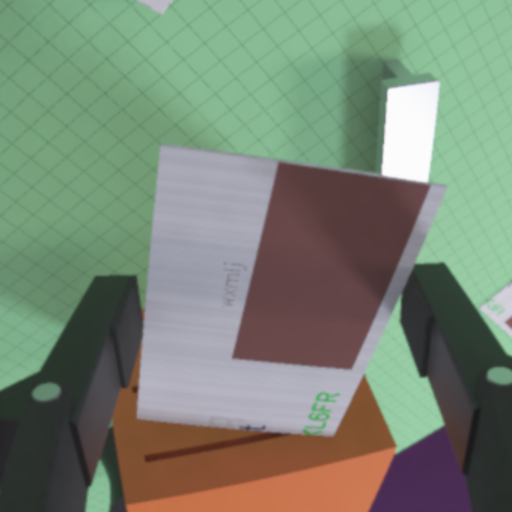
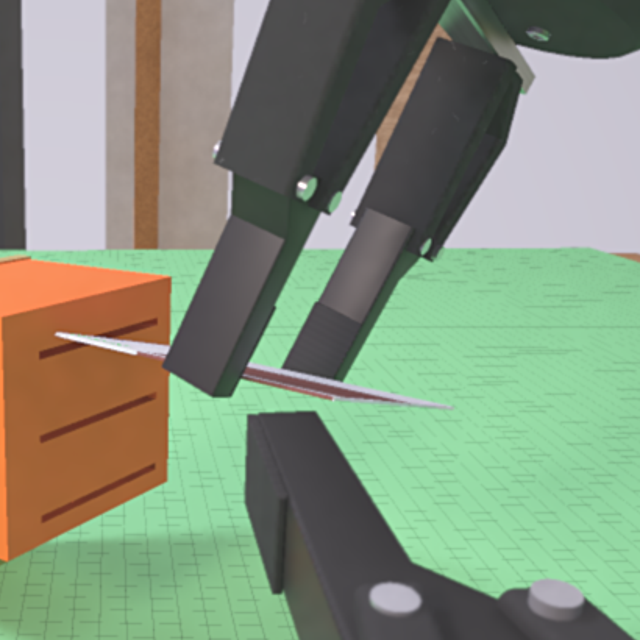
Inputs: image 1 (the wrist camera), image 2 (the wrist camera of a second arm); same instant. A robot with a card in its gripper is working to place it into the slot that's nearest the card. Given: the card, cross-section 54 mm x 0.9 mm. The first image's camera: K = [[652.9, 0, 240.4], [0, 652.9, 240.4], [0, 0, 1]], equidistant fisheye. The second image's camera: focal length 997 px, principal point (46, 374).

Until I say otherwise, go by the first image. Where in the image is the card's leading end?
(236, 427)

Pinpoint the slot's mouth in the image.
(242, 440)

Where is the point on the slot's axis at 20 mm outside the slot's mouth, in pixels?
(245, 401)

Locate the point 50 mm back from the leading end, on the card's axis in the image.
(272, 302)

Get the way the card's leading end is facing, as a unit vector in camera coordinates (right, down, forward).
[-0.16, 0.75, 0.64]

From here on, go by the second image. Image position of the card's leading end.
(124, 342)

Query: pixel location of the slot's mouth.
(102, 337)

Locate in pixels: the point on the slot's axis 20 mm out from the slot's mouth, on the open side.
(159, 347)

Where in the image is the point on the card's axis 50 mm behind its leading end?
(267, 374)

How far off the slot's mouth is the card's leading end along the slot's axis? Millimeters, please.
6 mm

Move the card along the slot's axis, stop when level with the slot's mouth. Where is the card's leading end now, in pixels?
(106, 338)

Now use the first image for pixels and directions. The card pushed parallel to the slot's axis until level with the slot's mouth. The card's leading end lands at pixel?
(235, 439)

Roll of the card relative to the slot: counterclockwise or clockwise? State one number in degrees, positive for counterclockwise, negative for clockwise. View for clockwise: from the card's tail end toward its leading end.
-14.3

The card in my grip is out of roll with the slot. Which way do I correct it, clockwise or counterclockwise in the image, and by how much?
Counterclockwise, by 14.3°.

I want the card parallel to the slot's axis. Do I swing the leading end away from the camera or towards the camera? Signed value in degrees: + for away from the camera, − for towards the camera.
+2.1

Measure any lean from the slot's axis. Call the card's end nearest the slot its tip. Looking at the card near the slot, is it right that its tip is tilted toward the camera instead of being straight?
Yes

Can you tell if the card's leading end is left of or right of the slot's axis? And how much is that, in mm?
Left, 2 mm

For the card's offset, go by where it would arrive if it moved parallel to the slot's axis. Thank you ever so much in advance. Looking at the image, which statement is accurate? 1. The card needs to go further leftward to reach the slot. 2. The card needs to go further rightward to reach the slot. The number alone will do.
2

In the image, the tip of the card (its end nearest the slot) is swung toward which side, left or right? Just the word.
left

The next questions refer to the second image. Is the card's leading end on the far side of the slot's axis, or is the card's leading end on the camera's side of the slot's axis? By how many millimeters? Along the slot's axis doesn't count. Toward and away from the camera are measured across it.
Far side, 2 mm

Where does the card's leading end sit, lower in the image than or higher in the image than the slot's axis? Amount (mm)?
0 mm
